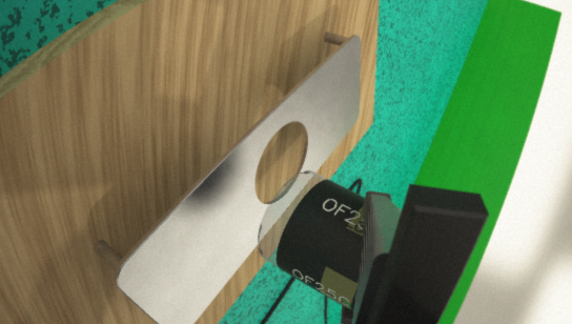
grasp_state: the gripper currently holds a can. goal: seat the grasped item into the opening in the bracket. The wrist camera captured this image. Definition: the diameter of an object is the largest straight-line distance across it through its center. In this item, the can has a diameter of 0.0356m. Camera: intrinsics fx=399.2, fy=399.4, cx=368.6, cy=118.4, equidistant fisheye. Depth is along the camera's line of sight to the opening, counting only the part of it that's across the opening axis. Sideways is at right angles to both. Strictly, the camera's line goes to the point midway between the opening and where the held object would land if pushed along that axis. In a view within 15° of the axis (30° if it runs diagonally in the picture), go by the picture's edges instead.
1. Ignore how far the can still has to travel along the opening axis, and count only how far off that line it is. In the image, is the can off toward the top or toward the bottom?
Bottom
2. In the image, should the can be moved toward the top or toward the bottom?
Top
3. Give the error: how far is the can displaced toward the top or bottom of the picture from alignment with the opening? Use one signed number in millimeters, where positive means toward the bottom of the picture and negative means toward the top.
+16.7 mm
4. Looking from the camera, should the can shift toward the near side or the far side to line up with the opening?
Far side
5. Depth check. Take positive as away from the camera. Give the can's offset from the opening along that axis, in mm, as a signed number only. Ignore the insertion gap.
-16.2
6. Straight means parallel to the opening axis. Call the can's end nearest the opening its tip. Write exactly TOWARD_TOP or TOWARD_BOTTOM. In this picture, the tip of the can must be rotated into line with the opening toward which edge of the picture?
TOWARD_BOTTOM
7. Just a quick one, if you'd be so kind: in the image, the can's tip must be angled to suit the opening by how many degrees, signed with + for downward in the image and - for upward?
+3°
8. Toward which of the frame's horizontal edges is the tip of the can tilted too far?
Toward the top edge
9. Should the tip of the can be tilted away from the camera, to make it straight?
Yes
